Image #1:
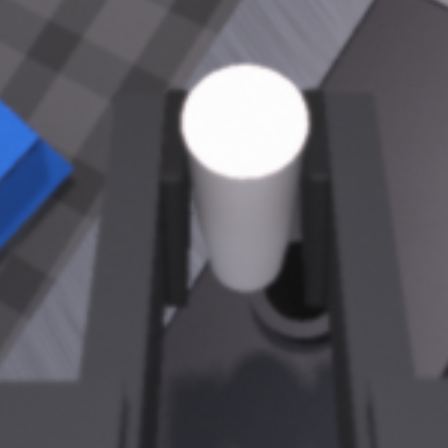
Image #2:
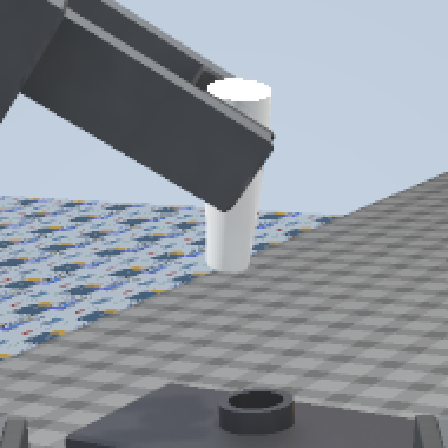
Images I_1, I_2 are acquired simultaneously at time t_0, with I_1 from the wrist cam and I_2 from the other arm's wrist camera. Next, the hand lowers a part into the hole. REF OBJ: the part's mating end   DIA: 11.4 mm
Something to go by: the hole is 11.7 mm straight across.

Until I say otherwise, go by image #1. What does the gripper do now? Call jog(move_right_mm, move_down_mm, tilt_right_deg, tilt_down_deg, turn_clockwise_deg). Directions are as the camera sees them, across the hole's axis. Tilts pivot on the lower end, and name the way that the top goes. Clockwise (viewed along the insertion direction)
jog(1.0, -4.2, -14, 6, 0)
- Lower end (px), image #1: [246, 257]
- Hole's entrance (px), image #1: [304, 280]
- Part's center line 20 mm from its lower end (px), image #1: [245, 189]
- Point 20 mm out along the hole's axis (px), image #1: [271, 242]
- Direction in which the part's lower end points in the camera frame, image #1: [0.00, 0.49, 0.87]
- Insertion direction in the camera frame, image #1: [0.24, 0.38, 0.89]
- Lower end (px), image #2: [227, 262]
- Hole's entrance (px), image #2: [255, 400]
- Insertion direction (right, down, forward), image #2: [0.06, 0.95, 0.31]
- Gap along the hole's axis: 29 mm
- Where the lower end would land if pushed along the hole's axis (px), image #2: [235, 399]
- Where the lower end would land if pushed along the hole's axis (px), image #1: [297, 310]
